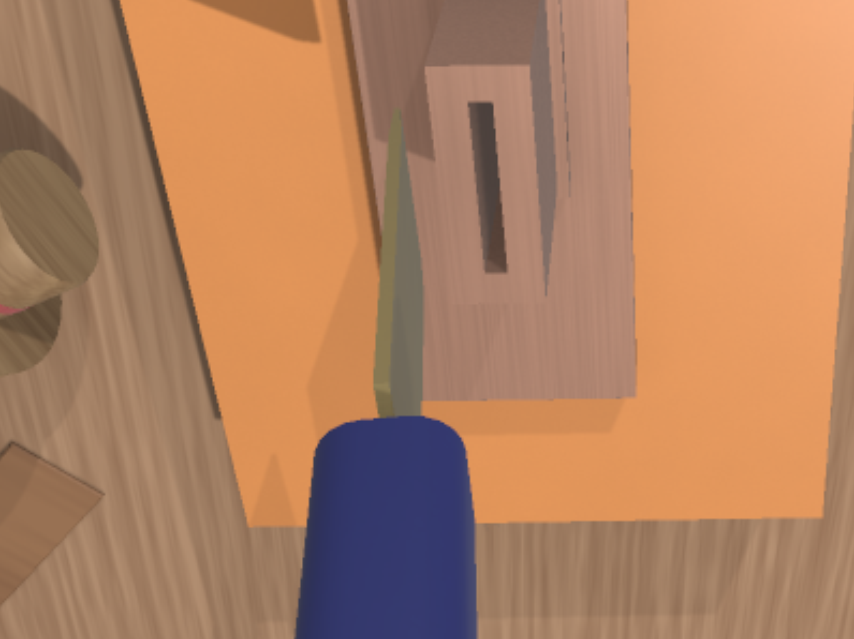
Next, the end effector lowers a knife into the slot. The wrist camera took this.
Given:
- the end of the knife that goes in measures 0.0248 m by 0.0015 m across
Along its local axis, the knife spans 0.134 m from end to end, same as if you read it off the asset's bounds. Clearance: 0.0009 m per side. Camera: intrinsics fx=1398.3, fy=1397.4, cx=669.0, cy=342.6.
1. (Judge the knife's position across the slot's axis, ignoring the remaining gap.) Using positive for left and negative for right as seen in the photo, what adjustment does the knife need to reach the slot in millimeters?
-10.4 mm

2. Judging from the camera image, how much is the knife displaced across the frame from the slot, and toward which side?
10.4 mm toward the left

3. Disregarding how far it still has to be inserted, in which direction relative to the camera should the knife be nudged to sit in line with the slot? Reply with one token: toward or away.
away

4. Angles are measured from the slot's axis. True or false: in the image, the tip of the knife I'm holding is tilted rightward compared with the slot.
False

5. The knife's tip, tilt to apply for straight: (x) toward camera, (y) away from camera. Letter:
y

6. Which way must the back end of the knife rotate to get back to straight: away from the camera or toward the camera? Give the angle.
Toward the camera, 2°
